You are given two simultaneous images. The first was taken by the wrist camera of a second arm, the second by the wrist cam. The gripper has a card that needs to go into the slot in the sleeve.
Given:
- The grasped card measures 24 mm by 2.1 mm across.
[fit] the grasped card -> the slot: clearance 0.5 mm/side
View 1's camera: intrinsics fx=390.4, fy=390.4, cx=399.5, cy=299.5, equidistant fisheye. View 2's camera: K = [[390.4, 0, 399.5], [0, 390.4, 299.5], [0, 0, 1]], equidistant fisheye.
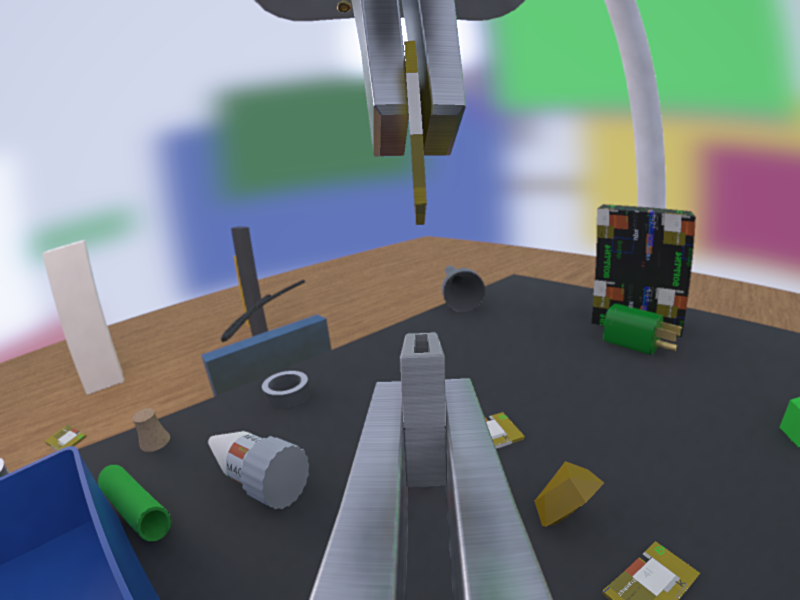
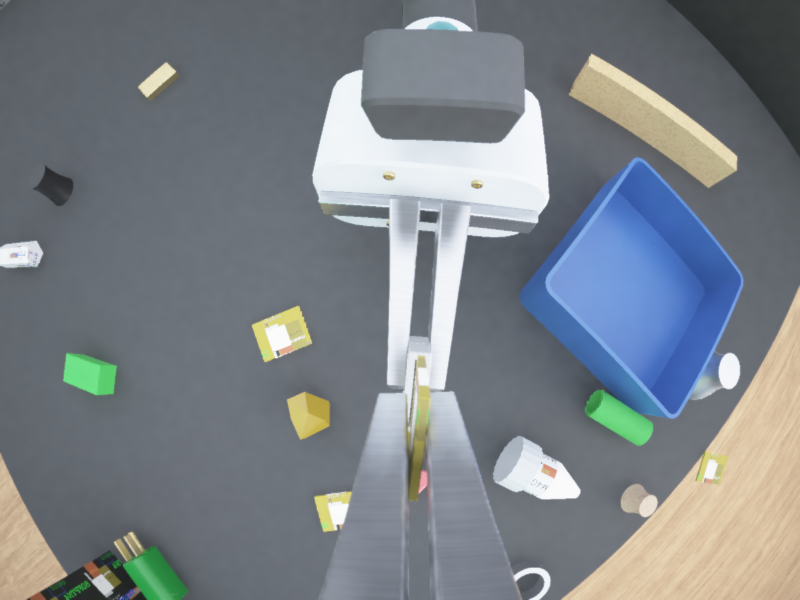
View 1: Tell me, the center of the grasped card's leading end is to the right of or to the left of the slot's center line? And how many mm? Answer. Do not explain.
right, 1.0 mm
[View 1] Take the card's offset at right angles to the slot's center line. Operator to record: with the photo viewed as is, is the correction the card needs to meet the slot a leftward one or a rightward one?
Leftward
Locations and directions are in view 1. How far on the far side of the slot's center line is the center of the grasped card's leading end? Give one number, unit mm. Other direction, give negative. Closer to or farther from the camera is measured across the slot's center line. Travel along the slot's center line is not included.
-8.8
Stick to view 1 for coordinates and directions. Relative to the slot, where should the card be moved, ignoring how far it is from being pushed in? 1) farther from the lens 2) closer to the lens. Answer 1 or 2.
1
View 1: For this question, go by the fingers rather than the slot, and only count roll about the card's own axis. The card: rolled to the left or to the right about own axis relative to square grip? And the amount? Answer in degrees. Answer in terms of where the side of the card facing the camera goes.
left, 7°
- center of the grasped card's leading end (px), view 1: [420, 216]
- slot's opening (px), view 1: [421, 342]
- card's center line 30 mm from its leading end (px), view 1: [411, 79]
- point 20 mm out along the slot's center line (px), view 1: [417, 249]
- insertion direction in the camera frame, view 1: [0.05, 1.00, 0.05]
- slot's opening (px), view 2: [416, 394]
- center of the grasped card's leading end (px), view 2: [416, 397]
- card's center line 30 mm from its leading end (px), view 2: [418, 448]
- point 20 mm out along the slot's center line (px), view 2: [416, 418]
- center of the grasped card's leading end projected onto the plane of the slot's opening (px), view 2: [415, 370]
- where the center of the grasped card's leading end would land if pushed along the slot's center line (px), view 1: [426, 349]
